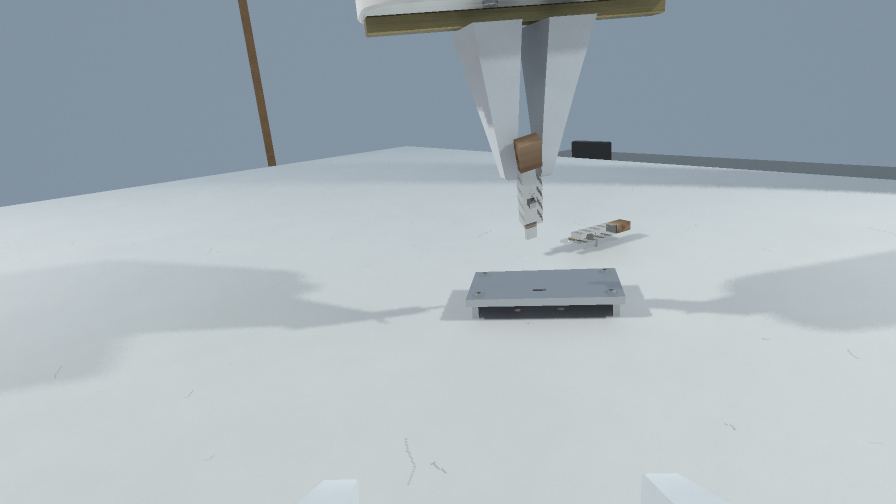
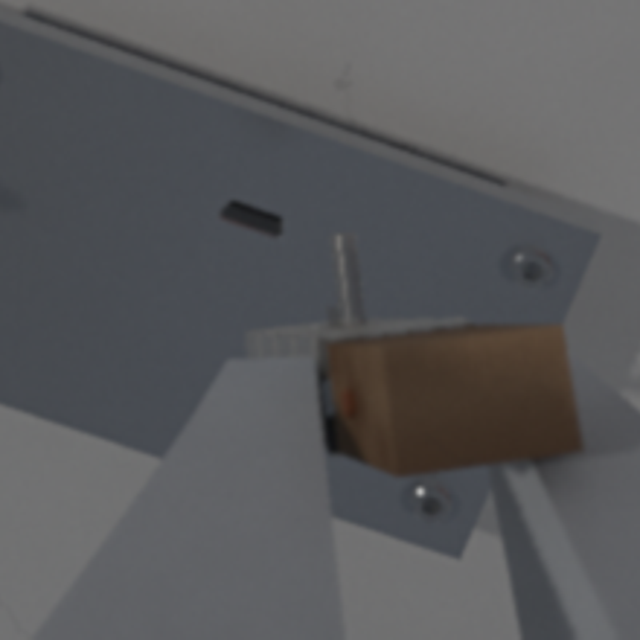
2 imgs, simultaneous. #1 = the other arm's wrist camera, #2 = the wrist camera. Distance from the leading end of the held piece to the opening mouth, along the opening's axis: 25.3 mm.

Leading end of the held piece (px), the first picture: [531, 237]
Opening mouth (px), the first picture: [539, 289]
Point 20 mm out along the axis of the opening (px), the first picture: [537, 248]
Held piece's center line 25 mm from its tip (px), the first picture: [529, 196]
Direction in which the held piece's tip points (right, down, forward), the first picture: [0.14, 0.67, 0.73]
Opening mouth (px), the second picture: [253, 218]
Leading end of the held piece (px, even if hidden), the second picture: [282, 366]
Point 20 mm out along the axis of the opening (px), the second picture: [253, 327]
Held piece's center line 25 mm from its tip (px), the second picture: [349, 377]
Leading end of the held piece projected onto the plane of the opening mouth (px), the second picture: [277, 222]
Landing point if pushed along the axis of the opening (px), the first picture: [534, 290]
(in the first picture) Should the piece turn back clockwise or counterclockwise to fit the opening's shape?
clockwise
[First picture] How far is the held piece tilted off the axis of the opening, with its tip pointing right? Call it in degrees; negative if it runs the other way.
0
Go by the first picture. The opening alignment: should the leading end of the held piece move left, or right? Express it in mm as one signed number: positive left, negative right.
-2.4
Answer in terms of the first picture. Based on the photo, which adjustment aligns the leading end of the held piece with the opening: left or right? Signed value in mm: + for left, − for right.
-2.4
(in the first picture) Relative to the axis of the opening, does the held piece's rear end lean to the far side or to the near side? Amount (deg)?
Near side, 31 degrees
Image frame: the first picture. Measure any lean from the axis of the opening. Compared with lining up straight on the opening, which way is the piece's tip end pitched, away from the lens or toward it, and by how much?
Away from the lens, 31°
